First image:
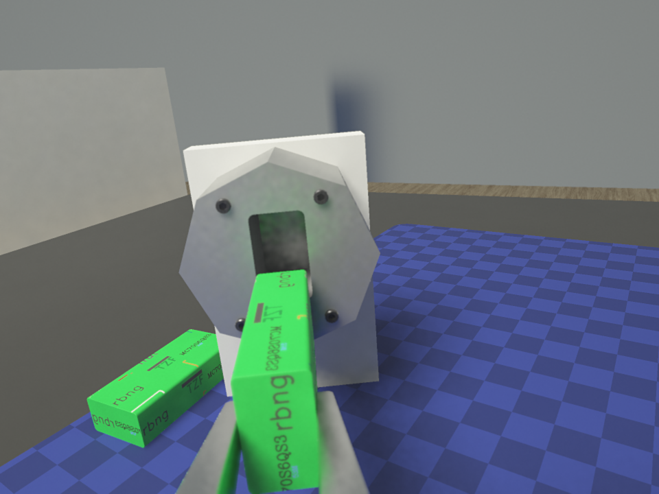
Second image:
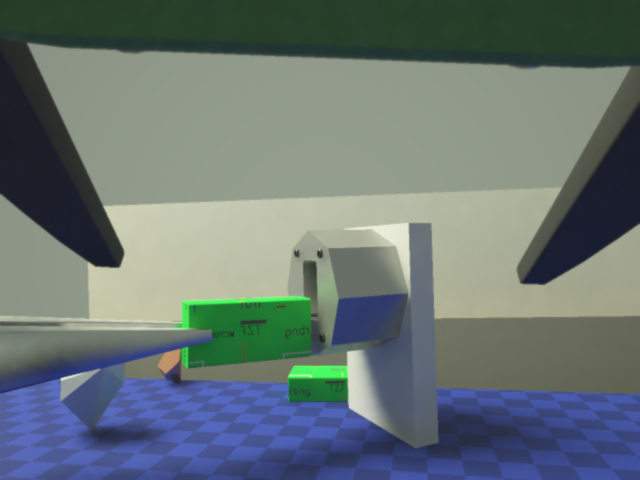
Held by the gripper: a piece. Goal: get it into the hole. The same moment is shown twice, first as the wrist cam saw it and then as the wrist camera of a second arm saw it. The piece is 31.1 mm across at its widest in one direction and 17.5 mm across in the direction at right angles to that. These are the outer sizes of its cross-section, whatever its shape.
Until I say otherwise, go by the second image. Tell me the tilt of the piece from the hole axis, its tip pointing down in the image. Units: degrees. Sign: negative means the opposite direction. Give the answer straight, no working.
2
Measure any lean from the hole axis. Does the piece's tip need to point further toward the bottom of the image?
No
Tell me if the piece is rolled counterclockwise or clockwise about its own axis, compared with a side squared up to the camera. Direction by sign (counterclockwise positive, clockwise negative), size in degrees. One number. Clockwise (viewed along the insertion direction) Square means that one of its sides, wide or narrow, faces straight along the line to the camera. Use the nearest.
-9
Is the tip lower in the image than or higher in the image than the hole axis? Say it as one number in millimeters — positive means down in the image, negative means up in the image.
19.1
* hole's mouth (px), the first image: (281, 257)
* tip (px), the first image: (286, 313)
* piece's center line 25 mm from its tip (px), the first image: (284, 347)
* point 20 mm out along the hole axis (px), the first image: (278, 280)
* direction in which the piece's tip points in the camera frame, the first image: [-0.06, -0.28, 0.96]
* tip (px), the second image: (304, 325)
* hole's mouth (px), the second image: (310, 290)
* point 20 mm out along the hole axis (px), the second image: (276, 292)
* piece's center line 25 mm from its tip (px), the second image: (261, 328)
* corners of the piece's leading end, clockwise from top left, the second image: (298, 296), (311, 298), (311, 357), (298, 351)
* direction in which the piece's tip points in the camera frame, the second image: [0.90, 0.01, 0.43]
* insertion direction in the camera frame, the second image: [0.91, -0.02, 0.42]
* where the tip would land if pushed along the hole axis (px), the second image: (311, 324)
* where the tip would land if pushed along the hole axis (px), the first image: (286, 308)
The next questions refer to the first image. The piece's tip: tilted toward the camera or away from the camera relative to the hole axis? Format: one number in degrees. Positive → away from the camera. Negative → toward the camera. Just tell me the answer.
2
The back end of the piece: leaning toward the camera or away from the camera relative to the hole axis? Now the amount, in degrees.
toward, 2 deg
